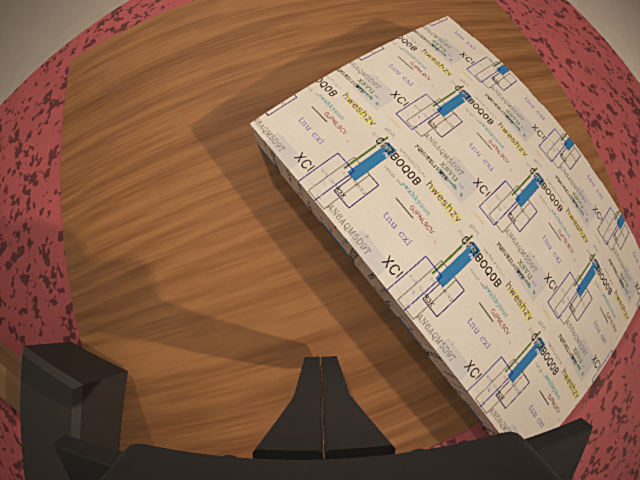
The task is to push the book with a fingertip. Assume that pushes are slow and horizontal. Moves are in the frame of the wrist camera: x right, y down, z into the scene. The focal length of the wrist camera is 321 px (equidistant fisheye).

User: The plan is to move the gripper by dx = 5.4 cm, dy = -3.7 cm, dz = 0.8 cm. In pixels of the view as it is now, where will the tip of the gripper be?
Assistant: (440, 276)

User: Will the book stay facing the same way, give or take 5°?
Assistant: Yes.
